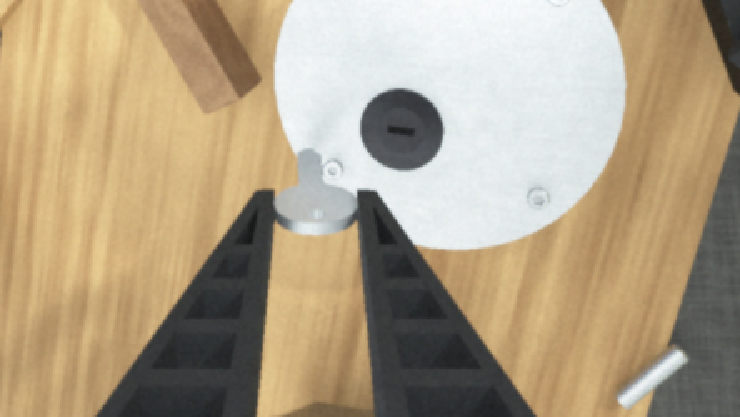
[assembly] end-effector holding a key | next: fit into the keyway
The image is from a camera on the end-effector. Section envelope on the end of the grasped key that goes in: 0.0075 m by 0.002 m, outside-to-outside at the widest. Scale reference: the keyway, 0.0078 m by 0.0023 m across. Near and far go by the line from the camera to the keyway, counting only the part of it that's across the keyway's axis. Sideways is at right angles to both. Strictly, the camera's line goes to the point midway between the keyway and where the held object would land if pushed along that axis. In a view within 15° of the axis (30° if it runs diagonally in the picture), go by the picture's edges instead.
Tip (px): (309, 151)
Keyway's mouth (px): (400, 130)
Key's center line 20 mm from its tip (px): (312, 180)
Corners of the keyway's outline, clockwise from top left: (387, 125), (414, 128), (414, 136), (387, 133)
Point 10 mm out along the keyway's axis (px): (396, 143)
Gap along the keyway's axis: 0 mm
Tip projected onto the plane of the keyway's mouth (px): (309, 150)
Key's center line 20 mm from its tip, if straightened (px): (291, 178)
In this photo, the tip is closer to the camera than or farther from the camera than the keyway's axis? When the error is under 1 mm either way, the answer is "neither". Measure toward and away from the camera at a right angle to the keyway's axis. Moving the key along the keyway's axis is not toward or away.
Farther
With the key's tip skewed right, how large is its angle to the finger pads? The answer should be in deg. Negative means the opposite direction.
-3
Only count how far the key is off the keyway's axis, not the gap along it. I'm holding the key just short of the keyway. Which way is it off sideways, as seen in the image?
Left.
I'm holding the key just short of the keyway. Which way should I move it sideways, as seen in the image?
Right.
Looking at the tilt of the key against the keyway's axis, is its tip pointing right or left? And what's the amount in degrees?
16 degrees left
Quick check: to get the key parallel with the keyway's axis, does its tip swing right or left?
Right
